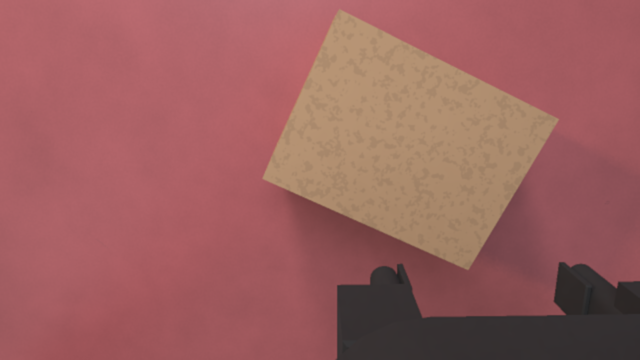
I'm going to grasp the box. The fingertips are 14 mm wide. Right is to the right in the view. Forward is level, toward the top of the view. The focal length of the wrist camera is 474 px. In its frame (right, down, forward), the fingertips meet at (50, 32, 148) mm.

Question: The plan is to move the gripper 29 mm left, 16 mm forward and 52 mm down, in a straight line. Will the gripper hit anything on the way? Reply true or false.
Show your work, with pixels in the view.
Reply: Path of the gripper's tip: (478, 282) to (369, 187)
Height above the table: 95 mm to 43 mm
After 47 mm, a finger hits the box at (455, 220).
Answer: true
